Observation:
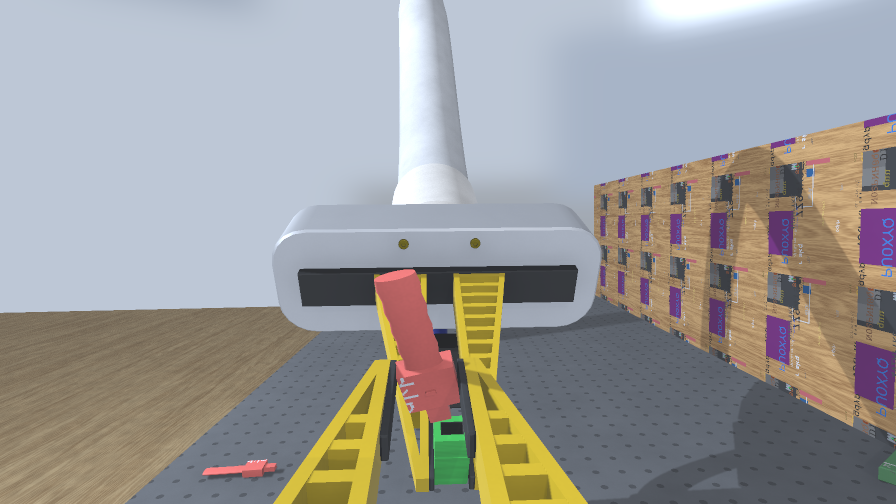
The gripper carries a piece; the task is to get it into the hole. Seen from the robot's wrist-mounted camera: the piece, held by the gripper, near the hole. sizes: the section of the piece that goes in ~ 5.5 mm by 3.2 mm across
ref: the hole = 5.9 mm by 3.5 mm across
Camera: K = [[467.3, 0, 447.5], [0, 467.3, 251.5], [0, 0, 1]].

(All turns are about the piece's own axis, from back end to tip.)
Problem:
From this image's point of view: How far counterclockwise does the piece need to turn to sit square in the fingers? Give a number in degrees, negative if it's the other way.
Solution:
-4

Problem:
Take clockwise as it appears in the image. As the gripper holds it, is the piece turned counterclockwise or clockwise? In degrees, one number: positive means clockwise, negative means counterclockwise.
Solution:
-4
